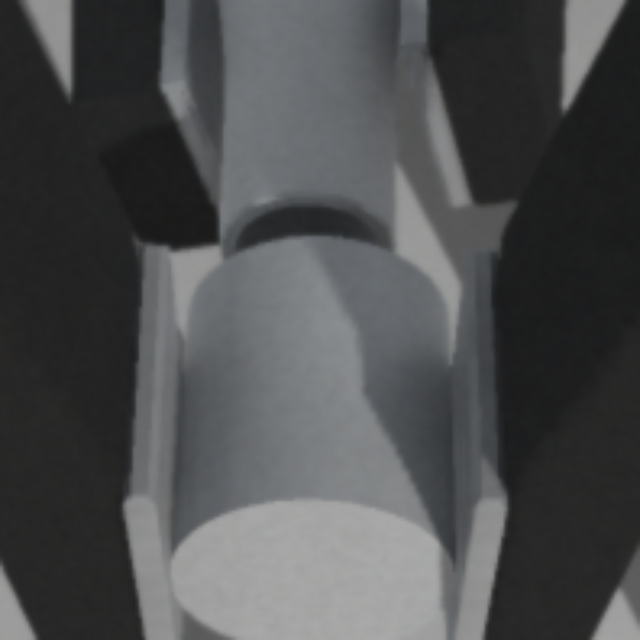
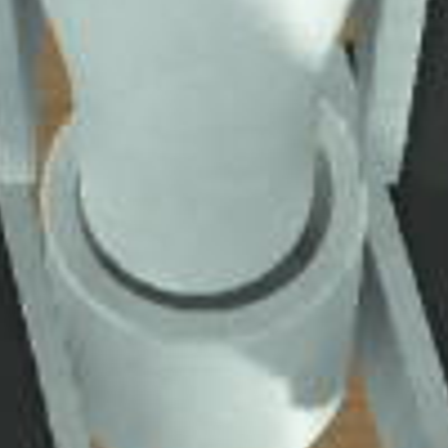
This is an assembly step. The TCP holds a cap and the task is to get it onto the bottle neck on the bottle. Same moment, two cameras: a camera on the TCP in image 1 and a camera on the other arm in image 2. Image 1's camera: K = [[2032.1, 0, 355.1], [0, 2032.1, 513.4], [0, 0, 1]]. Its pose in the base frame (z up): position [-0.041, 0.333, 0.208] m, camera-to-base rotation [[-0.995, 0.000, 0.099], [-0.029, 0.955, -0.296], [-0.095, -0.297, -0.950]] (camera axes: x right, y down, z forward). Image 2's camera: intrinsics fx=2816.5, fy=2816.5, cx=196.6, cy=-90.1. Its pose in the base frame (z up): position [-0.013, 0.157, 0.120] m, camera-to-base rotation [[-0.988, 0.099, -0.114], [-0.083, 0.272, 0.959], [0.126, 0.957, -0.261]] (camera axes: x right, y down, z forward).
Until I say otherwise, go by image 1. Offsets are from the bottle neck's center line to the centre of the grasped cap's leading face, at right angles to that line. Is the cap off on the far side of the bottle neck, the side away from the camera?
Yes

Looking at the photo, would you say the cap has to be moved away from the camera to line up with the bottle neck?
No

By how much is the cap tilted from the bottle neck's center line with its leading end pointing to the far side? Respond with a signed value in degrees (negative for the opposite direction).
3.2

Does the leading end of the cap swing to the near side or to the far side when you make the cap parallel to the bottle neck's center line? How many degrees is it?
3.2 degrees to the near side

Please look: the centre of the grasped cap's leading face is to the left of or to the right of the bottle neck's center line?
Right

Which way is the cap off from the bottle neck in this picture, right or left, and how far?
Right, 1 mm
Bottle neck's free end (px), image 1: (307, 251)
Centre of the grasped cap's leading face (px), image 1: (318, 320)
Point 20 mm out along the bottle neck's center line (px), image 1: (304, 544)
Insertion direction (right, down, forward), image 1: [0.00, -0.86, 0.51]
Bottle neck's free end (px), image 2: (197, 186)
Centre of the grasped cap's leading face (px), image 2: (204, 192)
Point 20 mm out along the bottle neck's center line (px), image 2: (197, 339)
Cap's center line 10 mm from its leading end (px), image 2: (204, 281)
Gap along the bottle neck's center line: 4 mm
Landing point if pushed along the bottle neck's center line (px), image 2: (204, 157)
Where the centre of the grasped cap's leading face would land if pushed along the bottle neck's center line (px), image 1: (319, 265)
